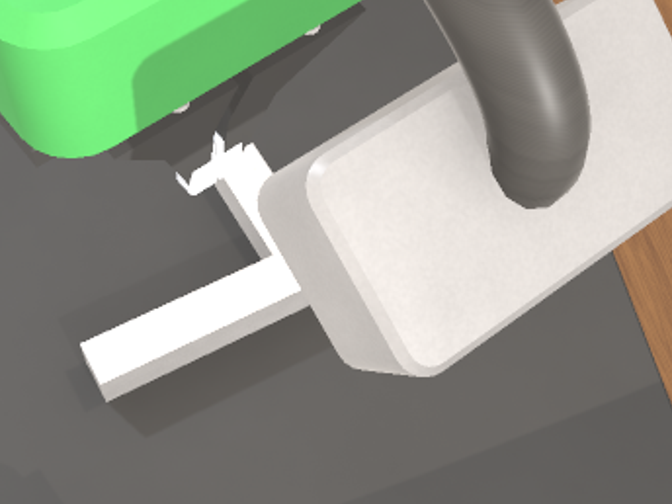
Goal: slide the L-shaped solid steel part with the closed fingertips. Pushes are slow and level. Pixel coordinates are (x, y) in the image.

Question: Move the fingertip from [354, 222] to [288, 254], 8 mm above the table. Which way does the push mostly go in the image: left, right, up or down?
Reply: left

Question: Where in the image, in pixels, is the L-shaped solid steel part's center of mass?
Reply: [230, 279]

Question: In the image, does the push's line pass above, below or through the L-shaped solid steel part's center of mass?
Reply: Through it

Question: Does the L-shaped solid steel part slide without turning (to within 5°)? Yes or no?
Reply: Yes
